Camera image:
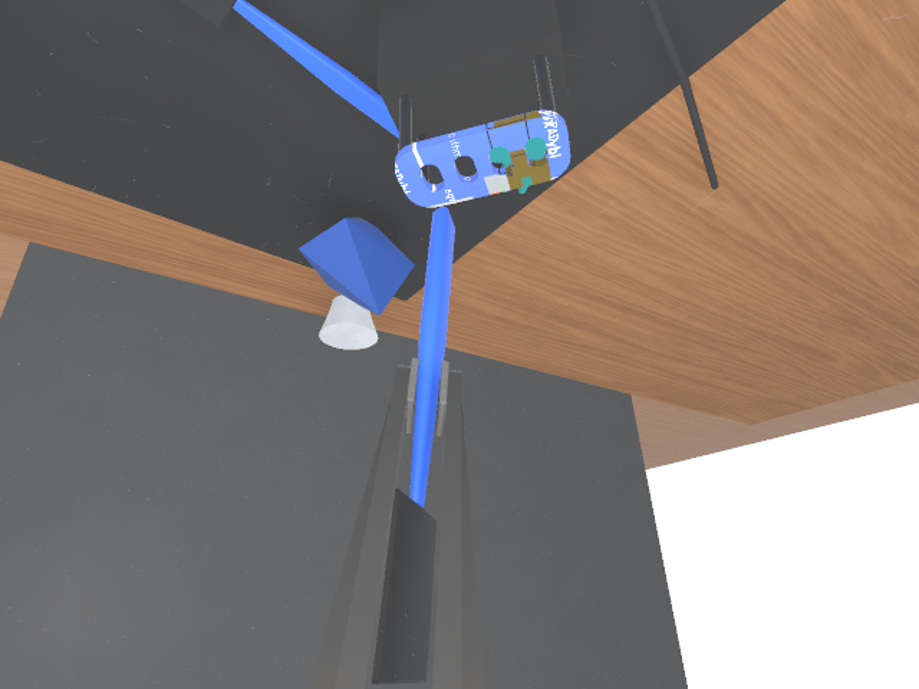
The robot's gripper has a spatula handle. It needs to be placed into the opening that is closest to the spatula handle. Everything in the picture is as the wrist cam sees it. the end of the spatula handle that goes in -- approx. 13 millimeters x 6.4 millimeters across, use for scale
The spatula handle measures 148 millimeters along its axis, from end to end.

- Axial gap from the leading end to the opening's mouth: 0.018 m

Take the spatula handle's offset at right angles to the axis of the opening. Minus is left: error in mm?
4 mm
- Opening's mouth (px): [432, 178]
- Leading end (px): [444, 214]

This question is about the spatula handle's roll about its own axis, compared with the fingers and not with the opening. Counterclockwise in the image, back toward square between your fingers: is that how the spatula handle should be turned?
No

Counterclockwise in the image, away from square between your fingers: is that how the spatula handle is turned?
Yes
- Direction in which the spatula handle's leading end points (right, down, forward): [0.06, -0.86, 0.51]
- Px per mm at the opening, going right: 2.6
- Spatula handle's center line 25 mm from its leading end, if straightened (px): [446, 270]

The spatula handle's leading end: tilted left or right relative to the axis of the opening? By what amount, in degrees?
6° right
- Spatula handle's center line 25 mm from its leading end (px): [439, 265]

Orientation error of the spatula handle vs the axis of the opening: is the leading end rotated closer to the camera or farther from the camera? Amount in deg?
6° farther

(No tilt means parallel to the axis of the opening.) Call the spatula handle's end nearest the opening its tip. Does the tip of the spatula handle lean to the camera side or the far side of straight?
It leans to the far side, by 6°.
